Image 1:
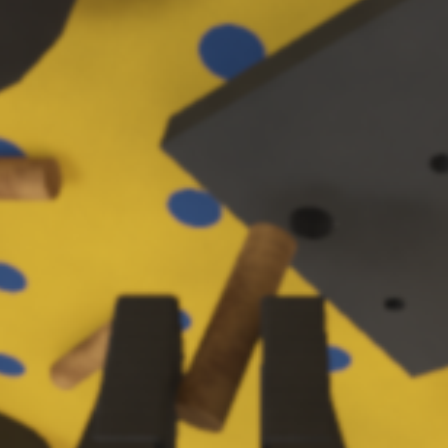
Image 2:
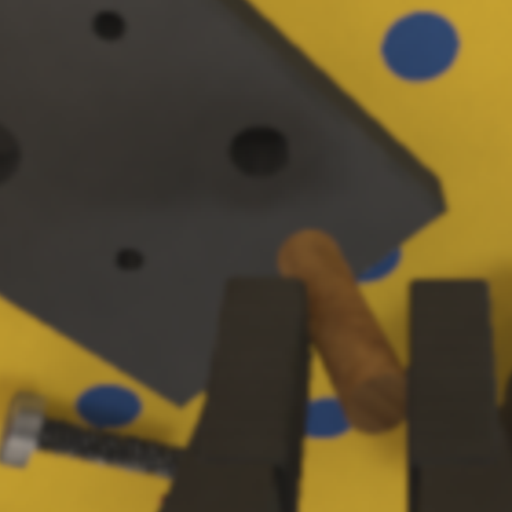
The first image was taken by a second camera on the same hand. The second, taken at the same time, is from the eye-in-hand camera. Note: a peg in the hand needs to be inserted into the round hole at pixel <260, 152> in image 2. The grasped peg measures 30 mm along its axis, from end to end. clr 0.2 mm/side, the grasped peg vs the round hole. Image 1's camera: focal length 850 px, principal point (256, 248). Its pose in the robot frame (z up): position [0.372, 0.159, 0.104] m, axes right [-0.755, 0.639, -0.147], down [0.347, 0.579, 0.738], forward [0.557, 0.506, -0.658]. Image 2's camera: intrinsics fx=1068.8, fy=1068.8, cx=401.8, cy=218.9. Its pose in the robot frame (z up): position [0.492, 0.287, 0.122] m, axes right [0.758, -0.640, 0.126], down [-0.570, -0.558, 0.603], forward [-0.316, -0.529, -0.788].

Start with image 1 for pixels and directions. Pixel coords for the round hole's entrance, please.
(311, 223)
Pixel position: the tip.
(272, 239)
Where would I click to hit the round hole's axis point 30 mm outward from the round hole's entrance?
(288, 377)
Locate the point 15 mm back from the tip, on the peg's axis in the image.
(236, 324)
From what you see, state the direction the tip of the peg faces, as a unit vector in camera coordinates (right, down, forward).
[0.34, -0.79, 0.52]
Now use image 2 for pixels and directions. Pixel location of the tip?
(307, 257)
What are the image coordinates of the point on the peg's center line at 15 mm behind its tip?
(341, 323)
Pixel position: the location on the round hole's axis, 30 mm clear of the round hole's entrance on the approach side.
(266, 312)
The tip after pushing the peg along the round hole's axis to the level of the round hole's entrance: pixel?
(302, 200)
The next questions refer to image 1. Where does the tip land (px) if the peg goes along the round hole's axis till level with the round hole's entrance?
(282, 184)
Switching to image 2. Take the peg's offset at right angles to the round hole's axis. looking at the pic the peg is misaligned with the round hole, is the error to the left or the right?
to the right
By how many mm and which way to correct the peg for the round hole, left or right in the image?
5.0 mm left
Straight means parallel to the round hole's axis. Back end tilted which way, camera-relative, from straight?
Toward the camera.
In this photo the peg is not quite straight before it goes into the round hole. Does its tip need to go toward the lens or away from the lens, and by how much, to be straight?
Toward the lens, 8.2°
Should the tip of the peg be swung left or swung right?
It should be swung right.
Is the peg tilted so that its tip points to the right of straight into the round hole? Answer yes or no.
no
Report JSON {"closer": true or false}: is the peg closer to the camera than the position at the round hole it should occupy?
{"closer": false}
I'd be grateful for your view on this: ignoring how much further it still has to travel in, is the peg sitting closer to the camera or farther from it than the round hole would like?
farther
